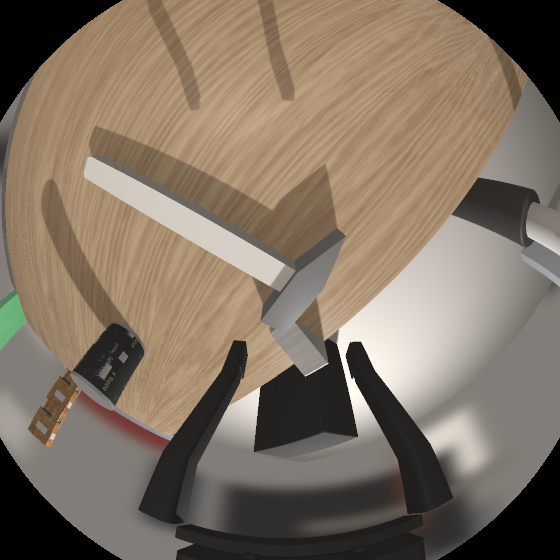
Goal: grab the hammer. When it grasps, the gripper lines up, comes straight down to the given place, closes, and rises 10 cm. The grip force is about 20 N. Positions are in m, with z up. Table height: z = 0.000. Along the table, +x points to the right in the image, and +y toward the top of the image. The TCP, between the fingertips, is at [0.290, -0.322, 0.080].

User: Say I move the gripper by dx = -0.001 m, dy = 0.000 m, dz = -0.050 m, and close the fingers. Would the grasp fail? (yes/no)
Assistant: yes

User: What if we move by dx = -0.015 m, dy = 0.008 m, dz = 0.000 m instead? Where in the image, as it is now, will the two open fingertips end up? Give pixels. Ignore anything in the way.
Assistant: [221, 337] and [326, 340]

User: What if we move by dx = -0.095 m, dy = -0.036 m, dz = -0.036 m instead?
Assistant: [162, 336] and [220, 344]
